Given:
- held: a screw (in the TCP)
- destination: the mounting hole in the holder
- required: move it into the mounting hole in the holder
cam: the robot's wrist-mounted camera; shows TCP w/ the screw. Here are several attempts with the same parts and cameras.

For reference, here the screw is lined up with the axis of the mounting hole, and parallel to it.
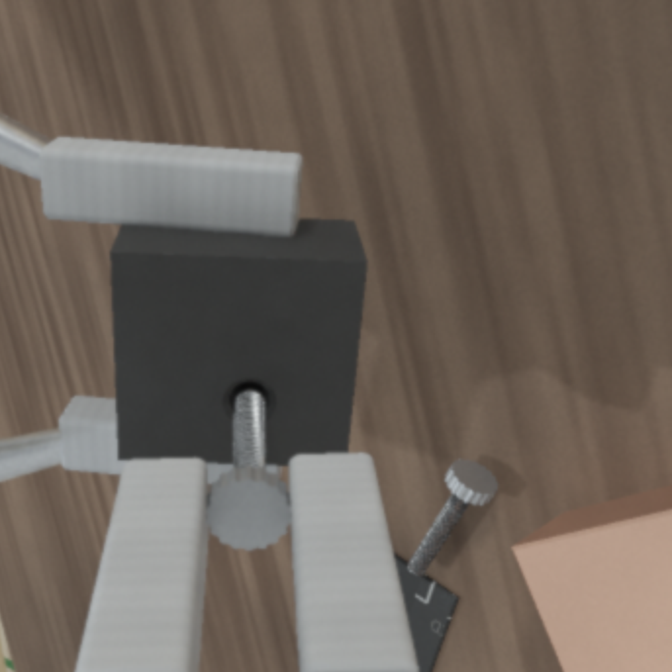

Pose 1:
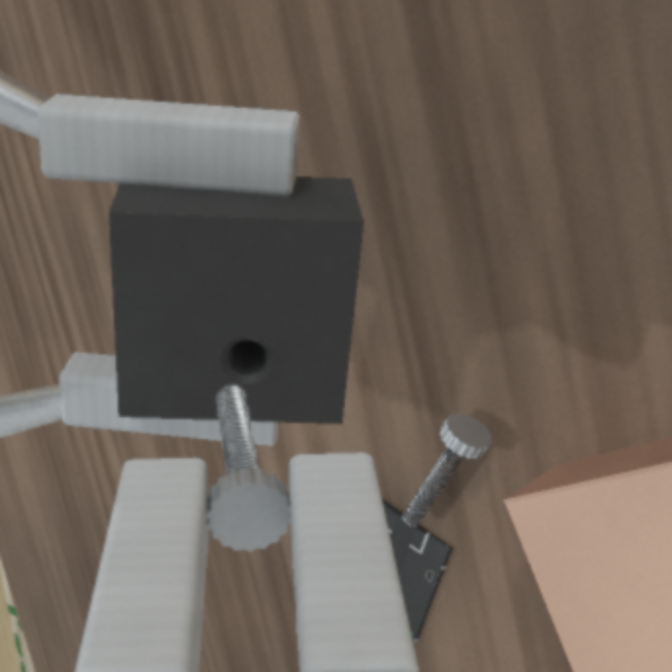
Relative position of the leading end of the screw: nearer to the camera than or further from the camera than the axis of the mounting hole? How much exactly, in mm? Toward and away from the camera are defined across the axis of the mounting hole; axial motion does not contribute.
Further, 3 mm
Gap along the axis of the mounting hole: 5 mm

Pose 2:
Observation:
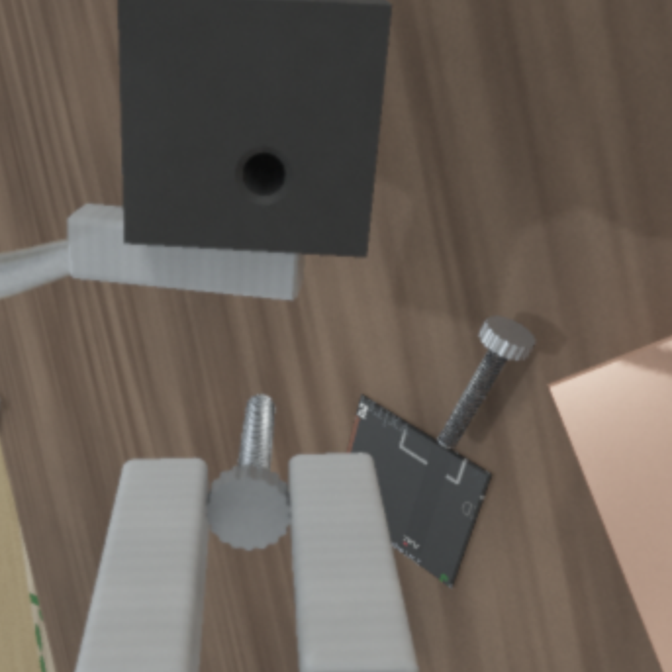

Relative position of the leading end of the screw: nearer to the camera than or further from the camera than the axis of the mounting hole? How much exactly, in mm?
Further, 29 mm

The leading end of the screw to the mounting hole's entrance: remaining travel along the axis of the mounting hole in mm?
Unclear from nearly end-on: about 0 to 14 mm. A side view would settle it.
